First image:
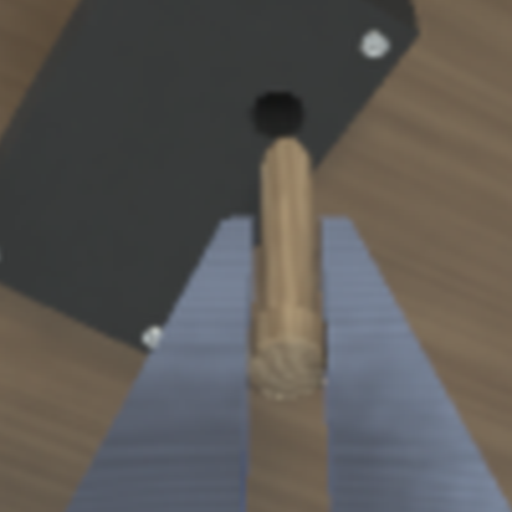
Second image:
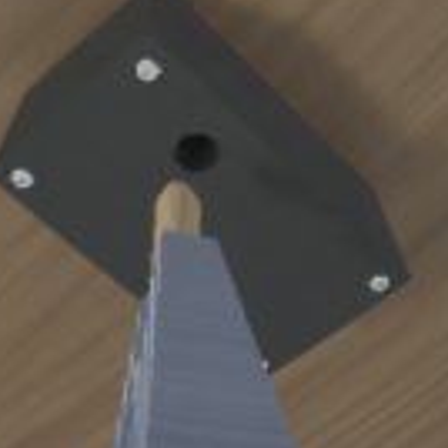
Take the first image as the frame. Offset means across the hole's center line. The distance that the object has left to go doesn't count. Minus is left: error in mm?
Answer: 1 mm
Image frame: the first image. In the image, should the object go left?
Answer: Yes
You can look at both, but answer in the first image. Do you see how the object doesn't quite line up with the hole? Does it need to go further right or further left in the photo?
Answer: It needs to go further left.
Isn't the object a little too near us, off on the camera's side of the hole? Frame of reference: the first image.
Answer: Yes
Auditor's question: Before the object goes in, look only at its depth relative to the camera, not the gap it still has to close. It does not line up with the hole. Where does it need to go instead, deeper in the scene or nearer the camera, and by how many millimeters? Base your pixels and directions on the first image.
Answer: Deeper in the scene, 4 mm
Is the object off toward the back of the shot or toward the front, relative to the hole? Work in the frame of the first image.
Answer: Toward the front
